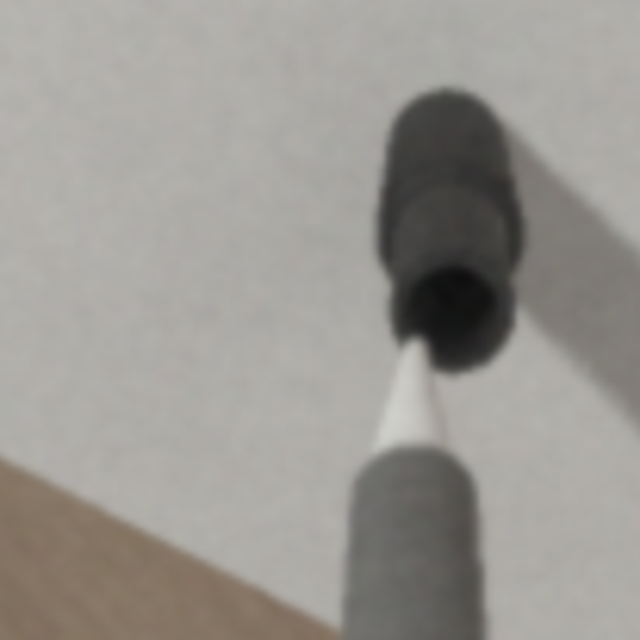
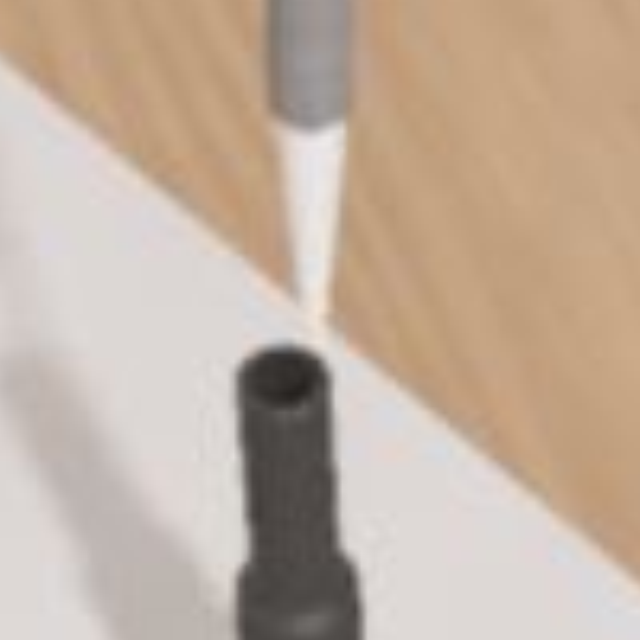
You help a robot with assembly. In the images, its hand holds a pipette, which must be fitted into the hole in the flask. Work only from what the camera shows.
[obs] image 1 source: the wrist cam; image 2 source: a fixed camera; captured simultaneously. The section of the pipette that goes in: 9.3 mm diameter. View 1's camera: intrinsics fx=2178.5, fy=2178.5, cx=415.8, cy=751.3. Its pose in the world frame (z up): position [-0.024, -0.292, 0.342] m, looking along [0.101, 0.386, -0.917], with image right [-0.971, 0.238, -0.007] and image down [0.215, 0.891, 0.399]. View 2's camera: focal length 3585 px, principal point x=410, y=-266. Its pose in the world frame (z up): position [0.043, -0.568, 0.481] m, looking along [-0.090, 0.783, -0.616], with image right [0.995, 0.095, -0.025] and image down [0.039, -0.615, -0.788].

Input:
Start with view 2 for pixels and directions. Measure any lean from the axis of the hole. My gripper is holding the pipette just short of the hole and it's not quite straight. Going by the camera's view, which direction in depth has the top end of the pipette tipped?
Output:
Away from the camera
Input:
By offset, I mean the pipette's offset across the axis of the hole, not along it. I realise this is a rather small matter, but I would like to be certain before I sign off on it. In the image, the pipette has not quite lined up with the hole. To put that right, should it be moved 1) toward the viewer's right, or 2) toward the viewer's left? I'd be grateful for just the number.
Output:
2
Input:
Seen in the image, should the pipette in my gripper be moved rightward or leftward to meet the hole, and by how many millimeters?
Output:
Leftward, 4.5 mm
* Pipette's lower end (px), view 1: x=415, y=348
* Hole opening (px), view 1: x=452, y=312
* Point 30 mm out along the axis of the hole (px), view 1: x=455, y=382
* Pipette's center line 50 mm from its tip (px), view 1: x=414, y=547
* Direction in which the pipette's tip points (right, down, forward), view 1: [0.00, -0.49, 0.87]
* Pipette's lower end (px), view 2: x=314, y=345
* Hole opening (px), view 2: x=282, y=378
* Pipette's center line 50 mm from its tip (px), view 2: x=309, y=47
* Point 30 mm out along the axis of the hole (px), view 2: x=271, y=221
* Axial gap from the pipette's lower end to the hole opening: 5.2 mm
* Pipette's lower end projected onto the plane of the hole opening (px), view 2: x=315, y=371
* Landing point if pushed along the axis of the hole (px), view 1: x=415, y=336
